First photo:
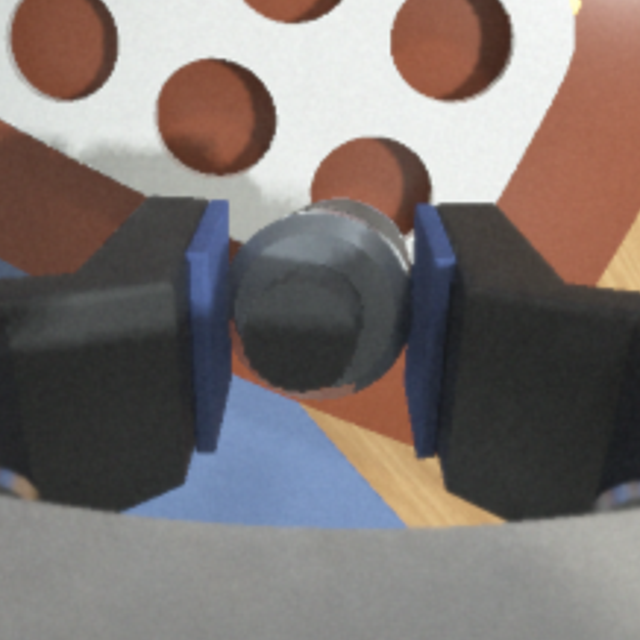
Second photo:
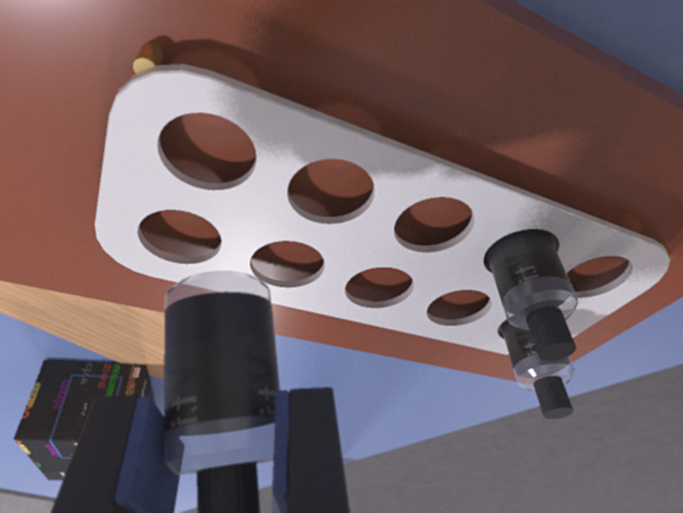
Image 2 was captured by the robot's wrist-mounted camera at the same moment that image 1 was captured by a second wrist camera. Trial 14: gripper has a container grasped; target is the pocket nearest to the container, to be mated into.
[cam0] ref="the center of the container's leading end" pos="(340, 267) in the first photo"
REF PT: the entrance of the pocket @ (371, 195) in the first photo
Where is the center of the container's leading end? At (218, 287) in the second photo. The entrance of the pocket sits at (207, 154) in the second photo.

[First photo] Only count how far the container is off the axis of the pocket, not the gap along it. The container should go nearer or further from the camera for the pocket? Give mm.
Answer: Further, 3 mm.

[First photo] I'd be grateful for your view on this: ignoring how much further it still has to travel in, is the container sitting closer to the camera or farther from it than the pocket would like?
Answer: closer

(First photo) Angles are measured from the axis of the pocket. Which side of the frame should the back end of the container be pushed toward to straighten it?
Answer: Right

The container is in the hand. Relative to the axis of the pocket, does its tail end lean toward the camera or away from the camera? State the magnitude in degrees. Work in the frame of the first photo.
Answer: Toward, 16°

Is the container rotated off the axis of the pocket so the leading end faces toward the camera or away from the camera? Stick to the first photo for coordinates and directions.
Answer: Away
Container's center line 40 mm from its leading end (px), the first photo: (306, 324)
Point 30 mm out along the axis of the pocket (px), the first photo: (381, 254)
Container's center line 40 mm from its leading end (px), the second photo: (228, 506)
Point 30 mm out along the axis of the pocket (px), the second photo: (189, 243)
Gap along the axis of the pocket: 40 mm
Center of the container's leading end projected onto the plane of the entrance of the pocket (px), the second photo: (236, 160)
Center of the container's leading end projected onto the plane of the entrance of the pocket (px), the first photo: (336, 184)
